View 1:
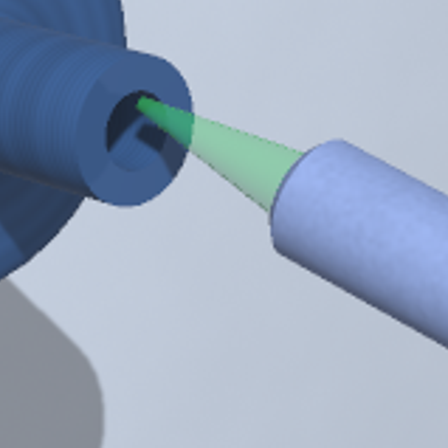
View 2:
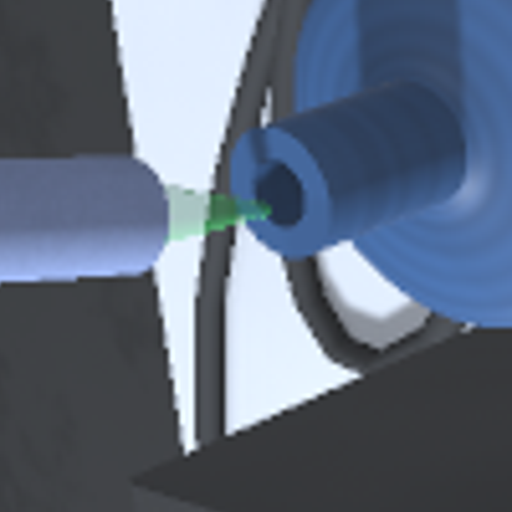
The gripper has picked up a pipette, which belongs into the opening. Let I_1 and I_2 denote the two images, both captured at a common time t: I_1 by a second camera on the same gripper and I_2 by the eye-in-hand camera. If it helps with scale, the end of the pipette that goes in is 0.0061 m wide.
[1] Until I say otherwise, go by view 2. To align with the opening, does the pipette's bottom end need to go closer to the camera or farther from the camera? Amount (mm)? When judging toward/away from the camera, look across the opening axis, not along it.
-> 2.1 mm closer

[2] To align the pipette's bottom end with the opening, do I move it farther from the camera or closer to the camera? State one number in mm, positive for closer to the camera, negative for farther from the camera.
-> 2.1

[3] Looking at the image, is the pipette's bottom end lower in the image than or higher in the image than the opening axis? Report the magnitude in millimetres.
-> 1.1 mm lower

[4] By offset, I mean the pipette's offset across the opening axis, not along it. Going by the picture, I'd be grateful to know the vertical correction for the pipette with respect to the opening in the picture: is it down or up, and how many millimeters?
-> Up, 1.1 mm

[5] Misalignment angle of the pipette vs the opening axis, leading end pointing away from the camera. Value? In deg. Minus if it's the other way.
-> 10

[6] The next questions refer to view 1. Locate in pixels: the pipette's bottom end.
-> (142, 104)

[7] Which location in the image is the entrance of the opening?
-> (137, 131)

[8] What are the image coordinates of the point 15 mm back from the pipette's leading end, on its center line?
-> (287, 183)

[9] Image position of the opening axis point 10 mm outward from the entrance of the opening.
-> (228, 156)

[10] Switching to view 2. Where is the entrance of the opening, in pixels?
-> (278, 192)

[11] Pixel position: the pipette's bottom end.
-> (266, 209)

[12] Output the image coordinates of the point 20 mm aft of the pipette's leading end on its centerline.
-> (108, 216)

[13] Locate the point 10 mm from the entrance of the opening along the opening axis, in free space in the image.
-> (196, 222)

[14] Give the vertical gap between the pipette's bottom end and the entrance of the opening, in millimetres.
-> 0.3

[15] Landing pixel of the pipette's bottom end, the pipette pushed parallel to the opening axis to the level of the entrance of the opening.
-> (268, 208)

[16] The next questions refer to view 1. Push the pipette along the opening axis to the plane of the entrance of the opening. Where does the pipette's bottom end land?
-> (139, 103)

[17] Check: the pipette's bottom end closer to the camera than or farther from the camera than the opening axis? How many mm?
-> 0.6 mm closer
